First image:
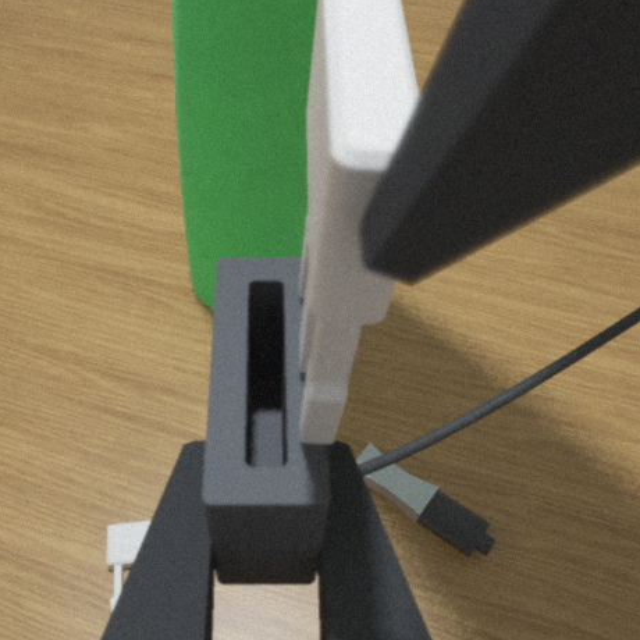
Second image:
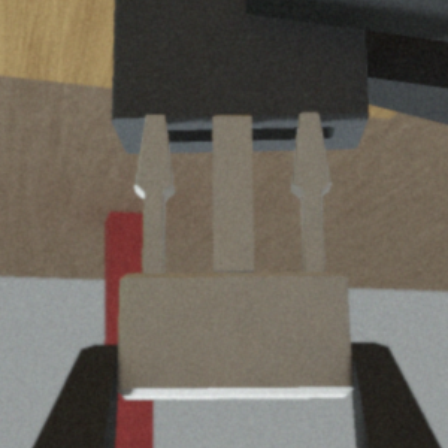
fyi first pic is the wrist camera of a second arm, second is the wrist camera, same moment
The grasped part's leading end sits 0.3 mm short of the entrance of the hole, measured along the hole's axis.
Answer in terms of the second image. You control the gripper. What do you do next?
Tilt the grasped part's rear end 2° away from the camera, pivoting on its leading end. Move the grasped part 1.5 mm right and 7.4 mm away from the camera. Then guide it straight in.
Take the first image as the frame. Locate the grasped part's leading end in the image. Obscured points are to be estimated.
[314, 356]
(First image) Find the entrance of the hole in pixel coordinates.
[266, 364]
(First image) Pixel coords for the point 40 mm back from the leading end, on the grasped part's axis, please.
[354, 120]
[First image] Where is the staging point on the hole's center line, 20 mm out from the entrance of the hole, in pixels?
[266, 269]
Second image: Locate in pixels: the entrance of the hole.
[240, 134]
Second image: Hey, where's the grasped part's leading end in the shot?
[232, 120]
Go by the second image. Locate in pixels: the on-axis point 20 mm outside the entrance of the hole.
[241, 237]
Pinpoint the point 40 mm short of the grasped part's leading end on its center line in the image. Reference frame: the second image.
[234, 341]
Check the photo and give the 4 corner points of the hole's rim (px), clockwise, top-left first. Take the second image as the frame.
[145, 130], [335, 126], [332, 139], [149, 143]
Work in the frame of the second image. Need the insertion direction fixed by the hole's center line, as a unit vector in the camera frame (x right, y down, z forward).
[-0.01, -0.98, 0.18]
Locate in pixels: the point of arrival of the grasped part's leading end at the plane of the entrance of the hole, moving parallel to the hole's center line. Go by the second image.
[232, 118]
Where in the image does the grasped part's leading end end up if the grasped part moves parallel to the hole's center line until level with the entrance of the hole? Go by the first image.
[314, 357]
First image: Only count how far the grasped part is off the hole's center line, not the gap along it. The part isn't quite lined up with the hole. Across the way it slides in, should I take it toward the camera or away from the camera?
toward
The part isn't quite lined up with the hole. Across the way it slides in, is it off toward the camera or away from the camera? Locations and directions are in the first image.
away
